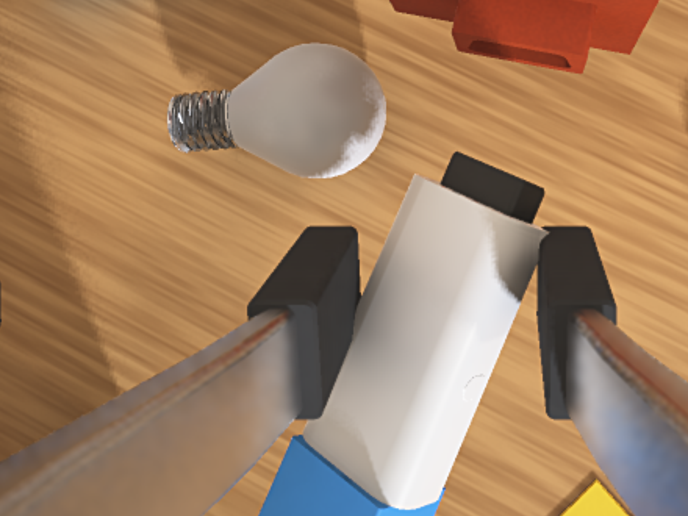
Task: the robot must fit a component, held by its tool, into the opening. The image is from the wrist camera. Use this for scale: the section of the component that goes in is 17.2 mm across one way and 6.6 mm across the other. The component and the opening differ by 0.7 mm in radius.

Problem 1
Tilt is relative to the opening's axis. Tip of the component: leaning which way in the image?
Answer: Right
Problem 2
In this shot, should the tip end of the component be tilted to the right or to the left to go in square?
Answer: It should be tilted to the left.
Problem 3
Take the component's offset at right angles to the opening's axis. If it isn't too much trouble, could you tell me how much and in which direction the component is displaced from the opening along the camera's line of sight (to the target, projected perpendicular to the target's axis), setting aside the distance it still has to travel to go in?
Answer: 4.4 mm toward the camera
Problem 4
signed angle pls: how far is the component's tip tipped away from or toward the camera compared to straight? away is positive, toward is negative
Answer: -5°
